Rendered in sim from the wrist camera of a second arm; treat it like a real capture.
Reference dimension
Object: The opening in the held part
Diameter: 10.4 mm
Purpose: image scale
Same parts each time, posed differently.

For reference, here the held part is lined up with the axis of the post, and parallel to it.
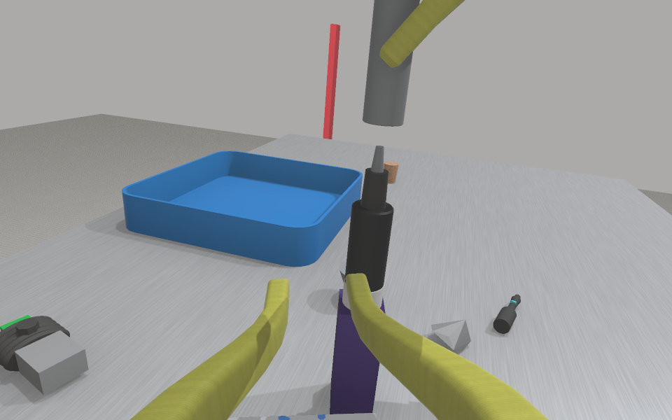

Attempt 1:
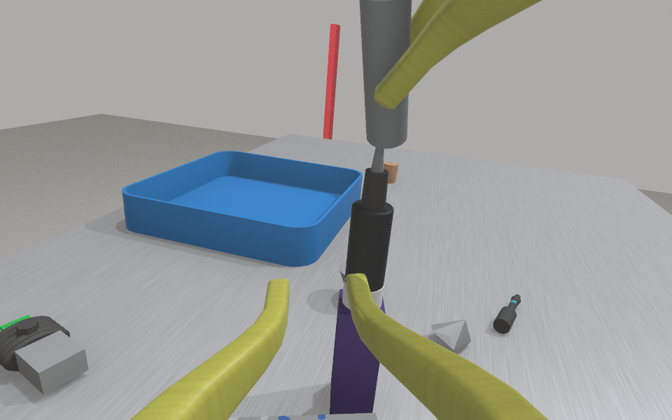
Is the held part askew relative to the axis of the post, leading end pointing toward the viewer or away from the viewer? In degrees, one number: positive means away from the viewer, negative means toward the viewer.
25
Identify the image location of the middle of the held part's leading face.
[386, 136]
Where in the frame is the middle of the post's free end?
[379, 146]
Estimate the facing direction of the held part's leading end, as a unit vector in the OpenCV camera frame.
[0.09, 0.70, 0.71]
